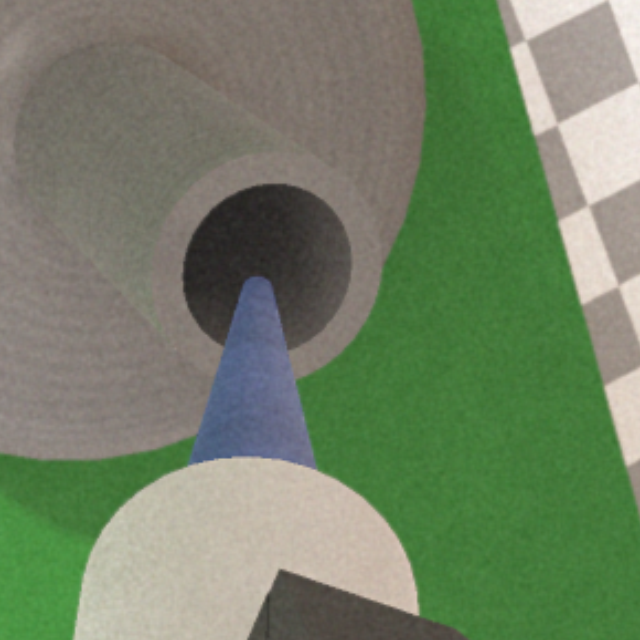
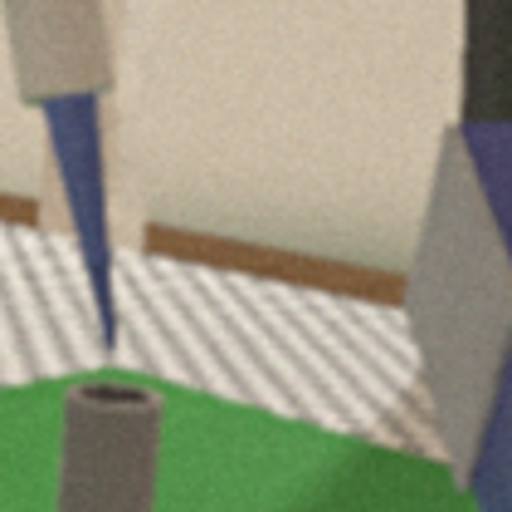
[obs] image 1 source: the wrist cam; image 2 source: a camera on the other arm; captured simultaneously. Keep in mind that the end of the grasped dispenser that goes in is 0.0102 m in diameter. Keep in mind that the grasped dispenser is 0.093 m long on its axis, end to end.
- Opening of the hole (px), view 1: (267, 270)
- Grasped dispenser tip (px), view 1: (257, 290)
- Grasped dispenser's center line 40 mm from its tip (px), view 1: (249, 568)
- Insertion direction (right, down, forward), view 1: [-0.23, -0.26, 0.94]
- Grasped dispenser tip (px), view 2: (112, 351)
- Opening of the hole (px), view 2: (114, 394)
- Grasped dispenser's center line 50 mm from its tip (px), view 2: (62, 61)
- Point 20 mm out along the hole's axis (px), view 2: (124, 278)
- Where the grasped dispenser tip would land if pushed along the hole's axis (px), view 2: (109, 390)
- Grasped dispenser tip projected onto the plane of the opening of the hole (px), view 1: (228, 265)
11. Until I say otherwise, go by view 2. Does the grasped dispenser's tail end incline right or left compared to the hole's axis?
Left
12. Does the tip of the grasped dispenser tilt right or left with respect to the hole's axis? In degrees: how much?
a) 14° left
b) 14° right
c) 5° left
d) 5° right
b
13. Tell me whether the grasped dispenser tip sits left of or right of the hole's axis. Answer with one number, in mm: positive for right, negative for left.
-1.0
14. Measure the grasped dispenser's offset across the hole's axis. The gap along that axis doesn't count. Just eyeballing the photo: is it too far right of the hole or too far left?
It's too far left.
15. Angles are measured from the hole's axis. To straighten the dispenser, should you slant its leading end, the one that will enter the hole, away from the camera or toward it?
away
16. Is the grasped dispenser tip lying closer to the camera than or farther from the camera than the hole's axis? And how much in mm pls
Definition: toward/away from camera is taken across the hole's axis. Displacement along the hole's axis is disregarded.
Farther, 2.8 mm
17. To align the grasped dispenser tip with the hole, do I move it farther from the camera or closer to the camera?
Closer
